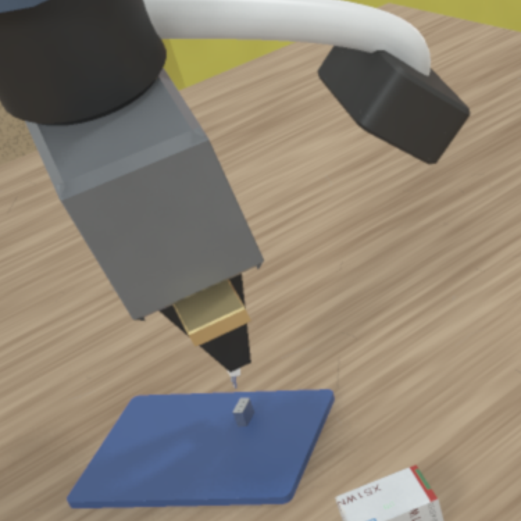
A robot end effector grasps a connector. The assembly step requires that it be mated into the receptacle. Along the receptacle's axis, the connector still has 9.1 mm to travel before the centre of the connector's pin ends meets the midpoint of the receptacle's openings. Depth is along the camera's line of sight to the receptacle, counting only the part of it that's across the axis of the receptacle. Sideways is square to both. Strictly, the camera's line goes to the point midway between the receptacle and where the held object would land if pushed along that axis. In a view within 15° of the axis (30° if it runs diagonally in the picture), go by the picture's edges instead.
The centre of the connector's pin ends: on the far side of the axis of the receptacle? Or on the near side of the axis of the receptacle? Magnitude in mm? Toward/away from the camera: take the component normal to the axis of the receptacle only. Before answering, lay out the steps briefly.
Lower end at (233, 384), receptacle at (241, 405)
Gap along the axis ≈ 9.1 mm
Pushed straight in, it lands at (241, 404)
Its miss has a component of 1.1 px to the far side
Scale that way ≈ 1.5 px/mm
Offset = 1.1 / 1.5 = 0.7 mm
=> Far side, 0.7 mm
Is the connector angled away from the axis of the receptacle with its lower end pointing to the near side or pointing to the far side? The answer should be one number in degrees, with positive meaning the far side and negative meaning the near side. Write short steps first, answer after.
Lower end at (233, 384)
10 mm back along its center line: (231, 360)
If it were straight, that would be at (225, 362)
The difference has a component of 0.7 px to the far side
At about 1.46 px/mm, that's 0.7 / 1.46 = 0.5 mm
Its back end leans asin(0.5 / 10) = 3° that way, so its lower end points to the near side
=> -3
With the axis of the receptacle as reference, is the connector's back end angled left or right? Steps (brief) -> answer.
Lower end at (233, 384)
10 mm back along its center line: (231, 360)
If it were straight, that would be at (225, 362)
The difference has a component of 6.2 px right
At about 2.9 px/mm, that's 6.2 / 2.9 = 2.1 mm
Its back end leans asin(2.1 / 10) = 12° that way, so its lower end points left
=> Right
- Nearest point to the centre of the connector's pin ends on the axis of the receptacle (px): (234, 385)
